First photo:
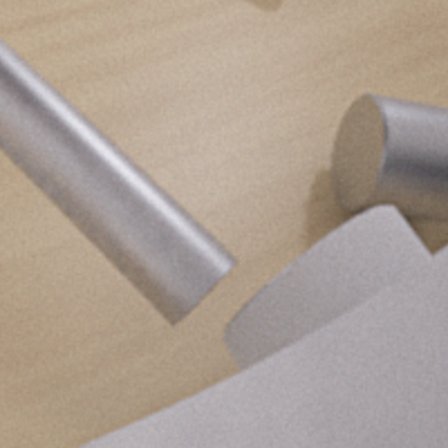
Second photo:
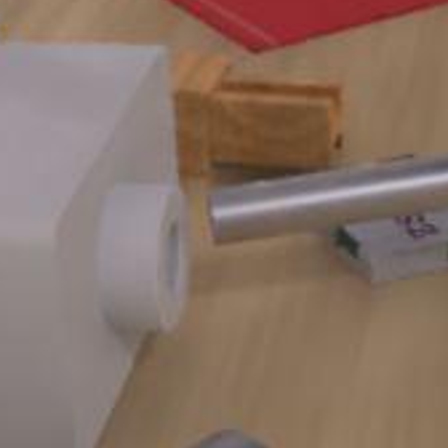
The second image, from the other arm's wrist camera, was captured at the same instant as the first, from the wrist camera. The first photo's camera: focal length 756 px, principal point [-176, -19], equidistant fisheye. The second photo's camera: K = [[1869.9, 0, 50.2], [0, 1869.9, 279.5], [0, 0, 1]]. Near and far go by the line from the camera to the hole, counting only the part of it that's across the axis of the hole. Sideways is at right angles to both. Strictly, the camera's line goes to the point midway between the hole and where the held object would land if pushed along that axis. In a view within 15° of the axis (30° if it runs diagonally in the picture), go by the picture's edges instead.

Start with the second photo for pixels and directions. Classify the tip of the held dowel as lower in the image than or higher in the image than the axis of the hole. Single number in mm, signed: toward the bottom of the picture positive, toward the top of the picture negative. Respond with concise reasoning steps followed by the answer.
Tip at [211, 218], hole at [174, 258]
Gap along the axis ≈ 2.9 mm
Pushed straight in, it lands at [192, 217]
Its miss has a component of 41.4 px toward the top of the picture
Scale that way ≈ 6.73 px/mm
Offset = 41.4 / 6.73 = 6.2 mm
So: -6.2
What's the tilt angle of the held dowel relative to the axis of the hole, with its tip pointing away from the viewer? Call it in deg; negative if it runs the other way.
-15
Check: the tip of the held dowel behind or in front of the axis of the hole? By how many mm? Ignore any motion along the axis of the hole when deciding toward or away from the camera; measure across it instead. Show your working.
The second photo: tip at [211, 218], hole at [174, 258]
The first photo: tip at [206, 294], hole at [309, 276]
Let g be the gap along the axis, d the offset away from the second photo's camera, and s the offset downward in the second photo
s ≈ -6.1 mm
In the second photo it looks 5.2 mm out along the axis: 0.97 g + 0.23 d = 5.2
In the first photo it looks -8.7 mm across the axis (right is positive): -0.97 d - 0.24 s = -8.7
Solving: g = 2.9 mm, d = 10.5 mm
So: 10.5 mm behind
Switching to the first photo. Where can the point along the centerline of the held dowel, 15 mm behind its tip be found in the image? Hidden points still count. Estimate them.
[99, 188]
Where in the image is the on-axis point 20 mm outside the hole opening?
[208, 134]
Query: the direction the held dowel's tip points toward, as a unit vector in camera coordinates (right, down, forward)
[0.54, 0.56, -0.62]
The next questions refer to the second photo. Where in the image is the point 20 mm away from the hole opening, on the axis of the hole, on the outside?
[311, 264]
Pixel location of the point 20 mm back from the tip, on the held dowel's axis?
[343, 197]
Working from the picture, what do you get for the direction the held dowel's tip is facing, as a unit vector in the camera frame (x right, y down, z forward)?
[-0.99, 0.16, 0.04]
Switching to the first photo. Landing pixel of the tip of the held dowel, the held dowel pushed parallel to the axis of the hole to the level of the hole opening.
[221, 319]
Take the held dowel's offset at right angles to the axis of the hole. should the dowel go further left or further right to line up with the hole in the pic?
further right
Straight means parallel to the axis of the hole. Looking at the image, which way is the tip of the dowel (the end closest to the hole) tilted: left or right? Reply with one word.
right
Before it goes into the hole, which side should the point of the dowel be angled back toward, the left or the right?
It should be angled back toward the left.
